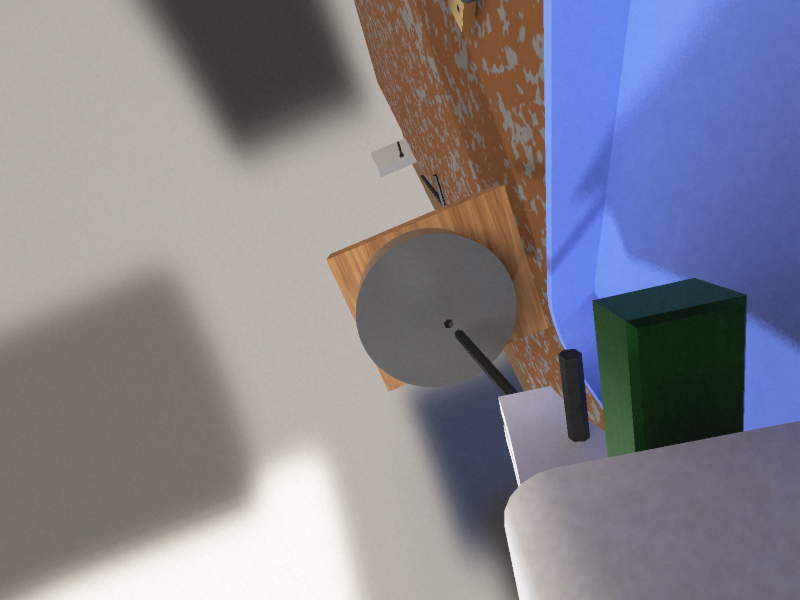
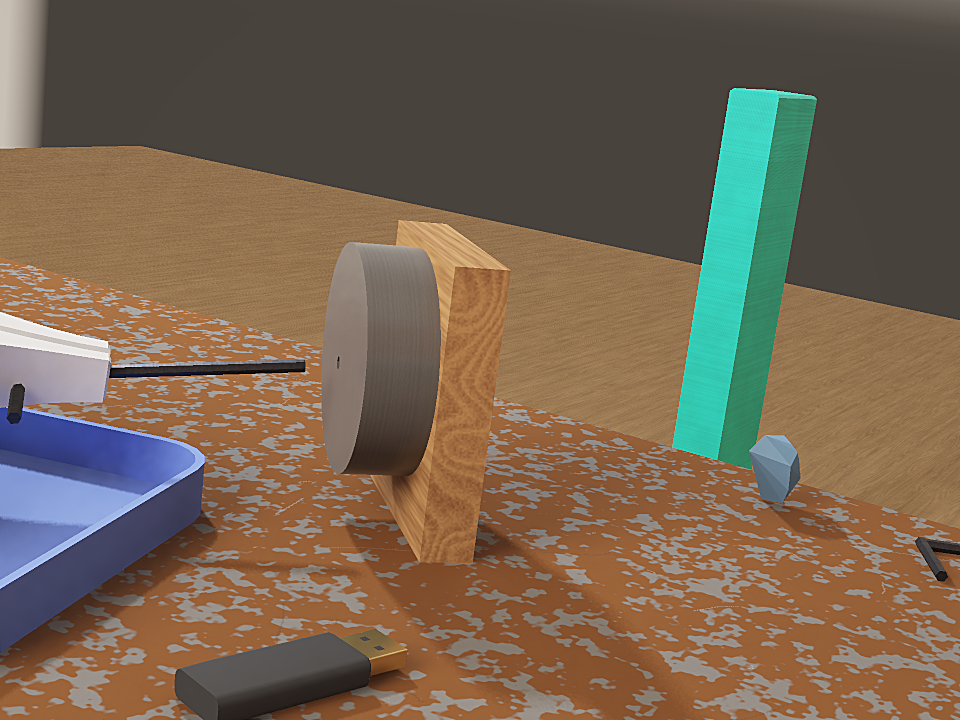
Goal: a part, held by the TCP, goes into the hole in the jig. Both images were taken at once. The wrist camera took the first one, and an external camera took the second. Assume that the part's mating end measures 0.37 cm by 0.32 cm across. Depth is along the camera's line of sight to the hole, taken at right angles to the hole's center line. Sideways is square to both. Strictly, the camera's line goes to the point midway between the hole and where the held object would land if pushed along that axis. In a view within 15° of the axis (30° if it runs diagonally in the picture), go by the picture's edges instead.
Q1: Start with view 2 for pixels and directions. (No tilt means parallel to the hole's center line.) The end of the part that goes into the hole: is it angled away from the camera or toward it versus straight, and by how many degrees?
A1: Toward the camera, 2.8°

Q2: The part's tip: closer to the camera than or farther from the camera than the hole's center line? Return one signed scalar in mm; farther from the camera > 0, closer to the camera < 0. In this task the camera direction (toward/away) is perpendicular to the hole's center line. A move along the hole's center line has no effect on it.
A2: +2

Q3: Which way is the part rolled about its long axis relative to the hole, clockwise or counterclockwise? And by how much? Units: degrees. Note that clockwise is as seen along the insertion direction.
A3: Can't tell exactly from this view: somewhere between 28.0° clockwise and 0.0°. A closer look or another angle would help.

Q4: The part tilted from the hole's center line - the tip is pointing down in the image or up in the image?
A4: up

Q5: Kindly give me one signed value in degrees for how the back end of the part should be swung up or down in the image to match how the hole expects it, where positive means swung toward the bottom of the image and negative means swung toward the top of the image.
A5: -4.7°

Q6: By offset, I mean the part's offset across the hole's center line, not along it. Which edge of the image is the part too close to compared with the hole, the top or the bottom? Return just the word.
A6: bottom

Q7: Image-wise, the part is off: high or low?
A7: Low

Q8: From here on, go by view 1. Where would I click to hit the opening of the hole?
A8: (448, 323)

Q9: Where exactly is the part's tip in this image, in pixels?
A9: (458, 333)

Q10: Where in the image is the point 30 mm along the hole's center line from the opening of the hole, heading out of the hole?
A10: (466, 355)

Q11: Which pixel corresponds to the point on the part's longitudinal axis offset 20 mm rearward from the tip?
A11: (477, 355)

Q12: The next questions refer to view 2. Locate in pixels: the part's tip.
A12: (305, 365)

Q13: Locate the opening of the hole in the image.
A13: (338, 363)

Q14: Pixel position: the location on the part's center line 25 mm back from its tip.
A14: (215, 368)

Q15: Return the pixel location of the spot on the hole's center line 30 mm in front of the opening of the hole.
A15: (232, 357)

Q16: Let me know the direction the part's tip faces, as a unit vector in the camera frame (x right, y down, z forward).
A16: [0.97, -0.03, 0.24]

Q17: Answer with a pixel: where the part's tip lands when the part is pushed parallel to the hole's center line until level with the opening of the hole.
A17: (336, 367)

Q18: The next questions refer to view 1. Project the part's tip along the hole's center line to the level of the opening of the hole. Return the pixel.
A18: (453, 325)

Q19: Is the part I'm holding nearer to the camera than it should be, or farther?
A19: It's farther than it should be.

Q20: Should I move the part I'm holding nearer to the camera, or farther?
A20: I should move it nearer.
